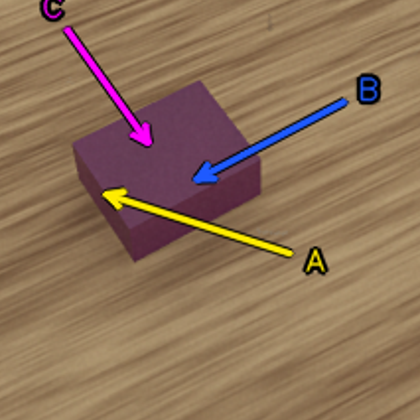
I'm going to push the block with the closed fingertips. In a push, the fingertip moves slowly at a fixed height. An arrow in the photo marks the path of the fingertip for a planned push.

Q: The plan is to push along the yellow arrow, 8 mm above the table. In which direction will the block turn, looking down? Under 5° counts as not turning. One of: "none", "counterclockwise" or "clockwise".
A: clockwise

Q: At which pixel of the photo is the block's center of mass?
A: [167, 169]

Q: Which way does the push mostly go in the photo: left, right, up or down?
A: left

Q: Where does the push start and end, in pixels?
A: From [289, 253] to [106, 194]
